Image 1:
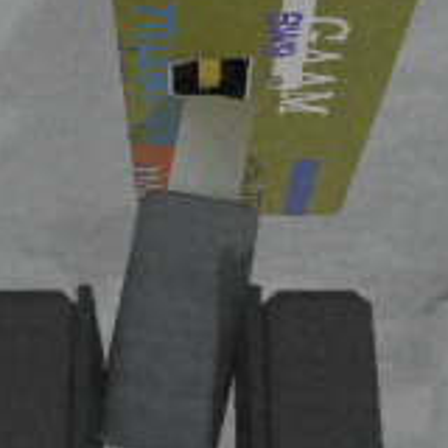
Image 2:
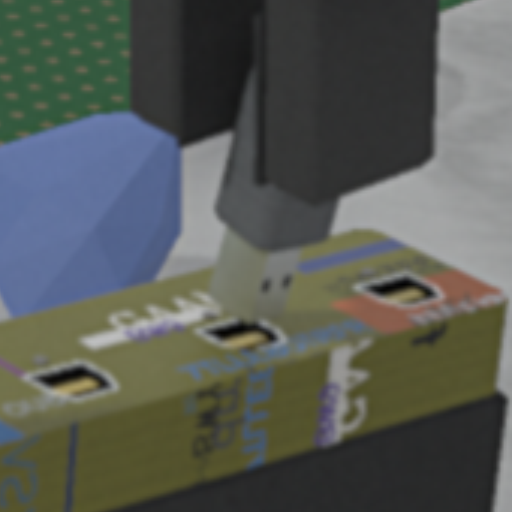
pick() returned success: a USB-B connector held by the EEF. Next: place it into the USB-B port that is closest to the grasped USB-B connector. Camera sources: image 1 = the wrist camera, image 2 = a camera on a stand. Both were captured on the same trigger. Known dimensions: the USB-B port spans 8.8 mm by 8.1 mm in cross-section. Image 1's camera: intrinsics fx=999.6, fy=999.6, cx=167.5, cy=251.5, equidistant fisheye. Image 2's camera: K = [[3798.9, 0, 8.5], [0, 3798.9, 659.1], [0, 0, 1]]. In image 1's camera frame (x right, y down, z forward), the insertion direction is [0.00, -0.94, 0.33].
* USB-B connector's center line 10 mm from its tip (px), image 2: (266, 239)
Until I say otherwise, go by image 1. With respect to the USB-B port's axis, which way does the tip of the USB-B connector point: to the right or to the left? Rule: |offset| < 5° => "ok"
right
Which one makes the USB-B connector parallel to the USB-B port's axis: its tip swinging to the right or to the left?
left
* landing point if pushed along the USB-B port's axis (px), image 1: (218, 84)
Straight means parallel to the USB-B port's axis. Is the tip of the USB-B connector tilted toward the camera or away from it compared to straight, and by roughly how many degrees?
Toward the camera, 2°
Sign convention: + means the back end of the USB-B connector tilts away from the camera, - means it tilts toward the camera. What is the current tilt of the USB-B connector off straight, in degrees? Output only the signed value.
+2
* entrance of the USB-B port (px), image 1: (209, 79)
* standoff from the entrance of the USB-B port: 0.3 cm
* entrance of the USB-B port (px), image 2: (244, 335)
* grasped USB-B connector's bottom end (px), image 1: (219, 111)
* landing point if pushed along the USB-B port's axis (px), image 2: (245, 330)
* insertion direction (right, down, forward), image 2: [-0.06, 0.88, 0.48]
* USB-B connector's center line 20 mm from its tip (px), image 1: (186, 290)
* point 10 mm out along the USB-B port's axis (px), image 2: (251, 262)
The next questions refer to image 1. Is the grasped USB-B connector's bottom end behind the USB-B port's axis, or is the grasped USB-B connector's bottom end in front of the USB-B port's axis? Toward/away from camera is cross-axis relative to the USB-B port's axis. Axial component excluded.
behind
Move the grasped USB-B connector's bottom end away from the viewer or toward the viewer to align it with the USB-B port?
toward
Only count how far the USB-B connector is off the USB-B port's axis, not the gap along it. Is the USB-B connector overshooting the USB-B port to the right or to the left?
right
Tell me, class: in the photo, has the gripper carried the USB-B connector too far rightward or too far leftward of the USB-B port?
It has carried it too far rightward.
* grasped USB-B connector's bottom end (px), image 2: (247, 307)
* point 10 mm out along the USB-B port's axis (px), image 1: (211, 164)
